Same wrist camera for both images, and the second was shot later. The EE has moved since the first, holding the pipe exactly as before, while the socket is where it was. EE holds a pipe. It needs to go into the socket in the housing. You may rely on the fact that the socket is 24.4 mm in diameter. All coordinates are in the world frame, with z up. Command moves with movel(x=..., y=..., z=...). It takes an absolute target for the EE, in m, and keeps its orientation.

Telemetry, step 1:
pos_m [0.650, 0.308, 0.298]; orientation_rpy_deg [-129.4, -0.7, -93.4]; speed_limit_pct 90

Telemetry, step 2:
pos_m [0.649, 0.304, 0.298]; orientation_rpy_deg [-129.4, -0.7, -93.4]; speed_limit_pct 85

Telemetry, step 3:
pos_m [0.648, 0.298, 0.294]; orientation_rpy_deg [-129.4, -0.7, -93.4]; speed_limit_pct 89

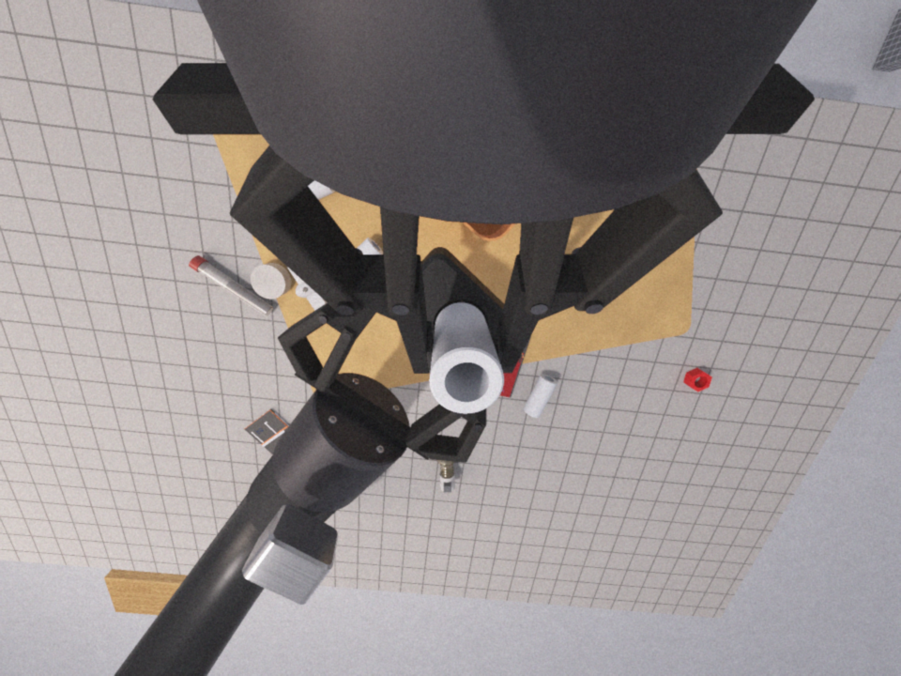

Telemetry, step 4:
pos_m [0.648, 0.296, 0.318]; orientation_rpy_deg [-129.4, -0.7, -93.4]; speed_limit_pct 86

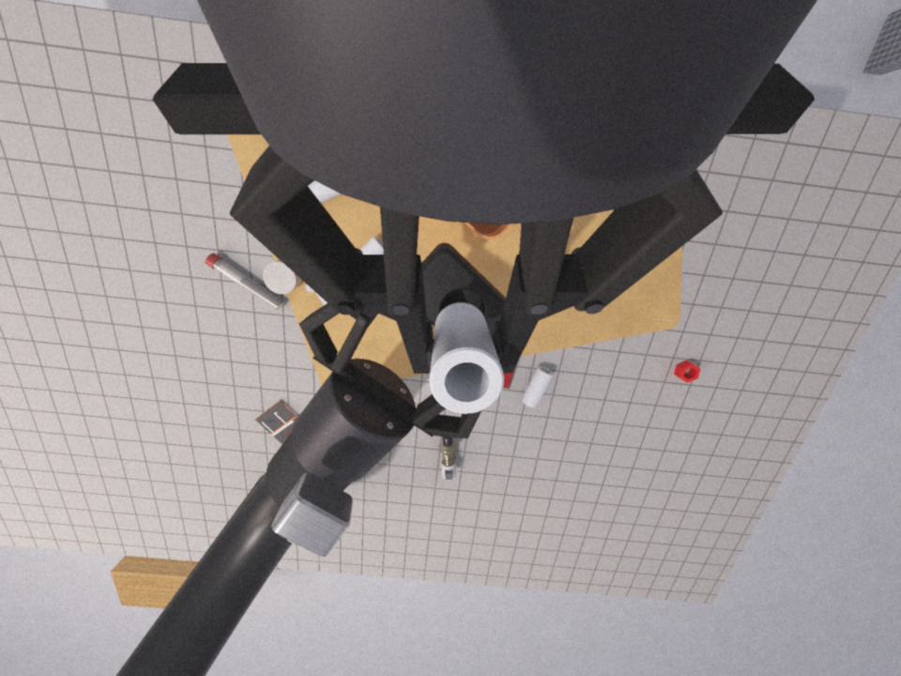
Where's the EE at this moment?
[0.648, 0.296, 0.318]
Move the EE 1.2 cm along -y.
movel(x=0.648, y=0.284, z=0.318)
